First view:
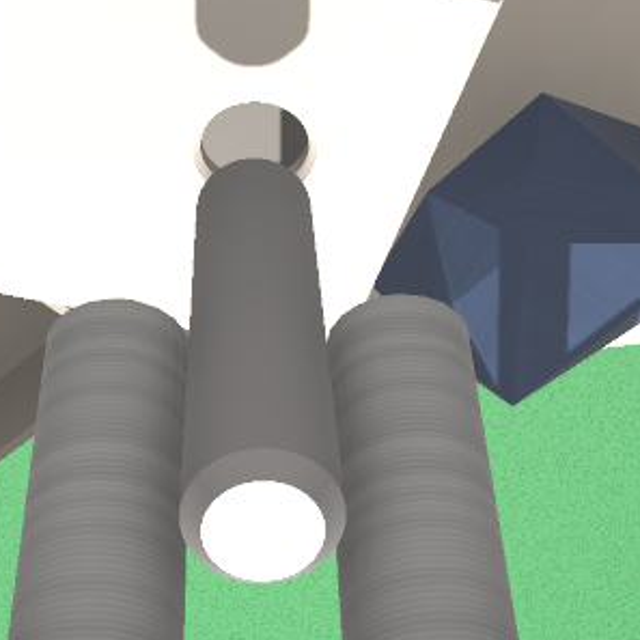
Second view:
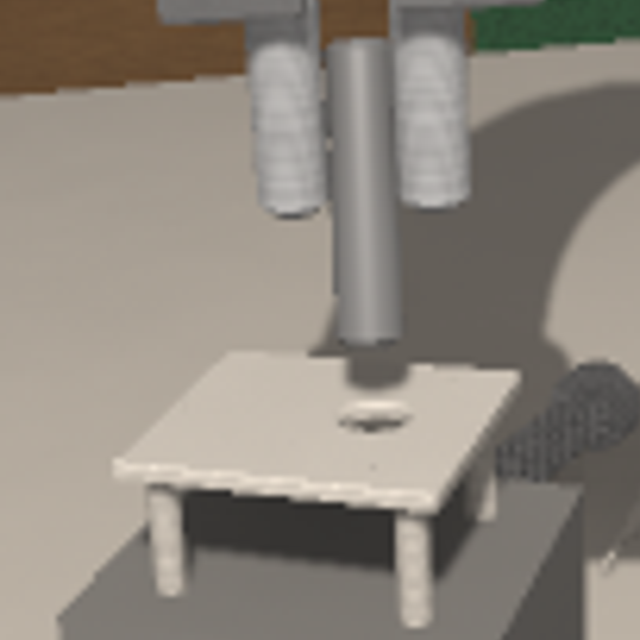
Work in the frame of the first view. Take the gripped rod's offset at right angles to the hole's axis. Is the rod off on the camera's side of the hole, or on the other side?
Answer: the camera's side
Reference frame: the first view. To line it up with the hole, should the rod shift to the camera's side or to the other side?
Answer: the other side
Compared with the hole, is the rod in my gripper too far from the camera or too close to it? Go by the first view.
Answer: It's too close to the camera.
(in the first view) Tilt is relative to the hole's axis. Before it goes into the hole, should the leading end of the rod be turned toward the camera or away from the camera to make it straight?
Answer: toward
